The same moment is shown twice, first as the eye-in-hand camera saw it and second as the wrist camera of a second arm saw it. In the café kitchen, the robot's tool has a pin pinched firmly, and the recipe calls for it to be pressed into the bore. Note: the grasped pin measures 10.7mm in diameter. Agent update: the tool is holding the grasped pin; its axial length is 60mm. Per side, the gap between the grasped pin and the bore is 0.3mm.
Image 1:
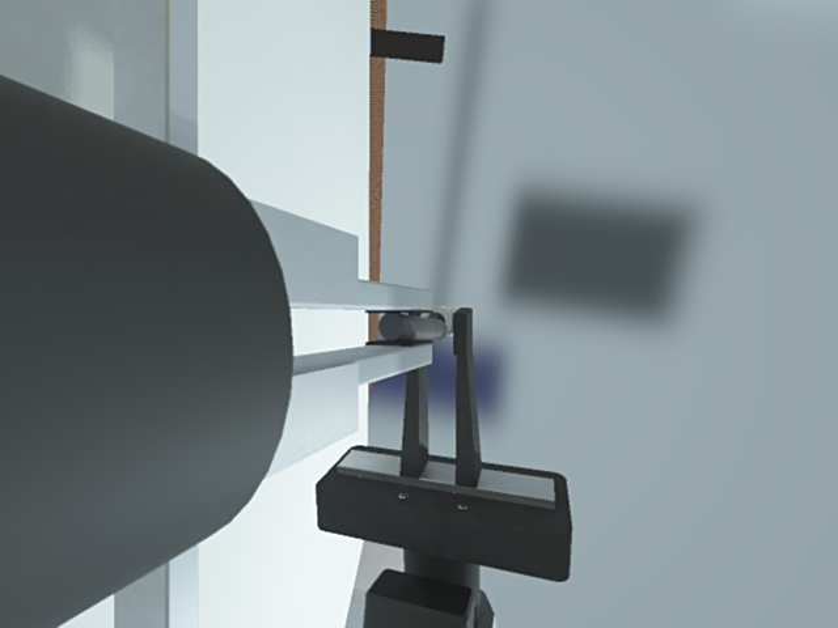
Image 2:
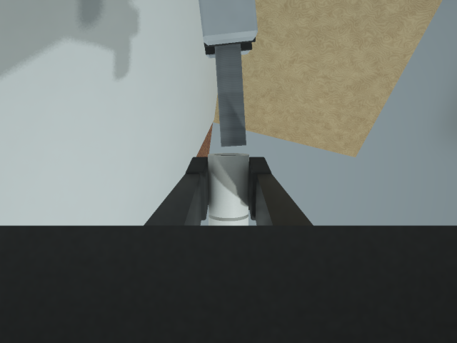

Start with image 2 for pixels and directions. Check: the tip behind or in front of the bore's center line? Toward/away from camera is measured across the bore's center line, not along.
in front
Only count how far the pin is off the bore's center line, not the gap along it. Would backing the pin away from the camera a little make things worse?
No
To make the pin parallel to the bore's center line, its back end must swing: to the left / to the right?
right
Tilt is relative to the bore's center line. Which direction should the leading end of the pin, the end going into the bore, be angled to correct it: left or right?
left
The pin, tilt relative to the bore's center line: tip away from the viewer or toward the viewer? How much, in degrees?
4 deg toward
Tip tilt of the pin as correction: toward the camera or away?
As correction, the tip should be tilted 4° away from the camera.
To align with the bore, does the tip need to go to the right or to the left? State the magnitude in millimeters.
2.3 mm left
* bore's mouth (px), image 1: (435, 322)
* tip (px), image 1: (437, 329)
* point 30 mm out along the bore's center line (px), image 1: (419, 324)
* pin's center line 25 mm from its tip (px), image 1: (421, 328)
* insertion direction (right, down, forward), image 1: [0.28, 0.00, 0.96]
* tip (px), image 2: (233, 146)
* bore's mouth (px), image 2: (228, 154)
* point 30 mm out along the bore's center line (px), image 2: (228, 83)
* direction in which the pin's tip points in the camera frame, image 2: [0.06, 1.00, 0.08]
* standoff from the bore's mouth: 3.9 mm
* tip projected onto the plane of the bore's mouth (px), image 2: (233, 155)
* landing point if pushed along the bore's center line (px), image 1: (439, 329)
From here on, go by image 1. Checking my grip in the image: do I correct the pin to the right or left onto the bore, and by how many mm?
Left, 2.1 mm
